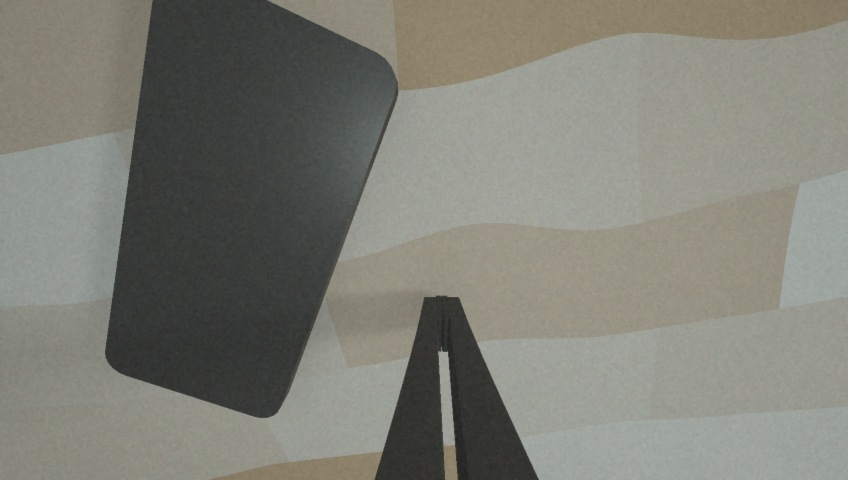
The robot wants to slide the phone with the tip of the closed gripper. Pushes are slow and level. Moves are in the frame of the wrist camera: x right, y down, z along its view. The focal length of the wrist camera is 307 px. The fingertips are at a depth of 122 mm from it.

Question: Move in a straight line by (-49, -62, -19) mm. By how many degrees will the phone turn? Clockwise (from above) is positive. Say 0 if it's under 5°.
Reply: -23
